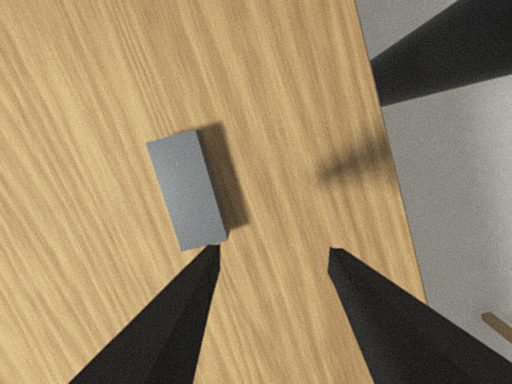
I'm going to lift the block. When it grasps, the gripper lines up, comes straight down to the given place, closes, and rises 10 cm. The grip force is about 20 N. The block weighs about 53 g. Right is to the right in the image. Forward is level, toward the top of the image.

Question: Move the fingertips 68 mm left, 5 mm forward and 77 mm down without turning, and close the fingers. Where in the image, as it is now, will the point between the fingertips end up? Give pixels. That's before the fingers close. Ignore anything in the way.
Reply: (176, 207)

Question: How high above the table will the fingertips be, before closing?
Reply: 8 mm

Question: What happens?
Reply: A finger hits the block on the way in.

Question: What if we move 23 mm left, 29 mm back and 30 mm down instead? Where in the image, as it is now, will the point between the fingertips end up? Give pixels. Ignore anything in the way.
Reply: (232, 281)

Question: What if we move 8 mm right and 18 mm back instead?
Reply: (291, 292)
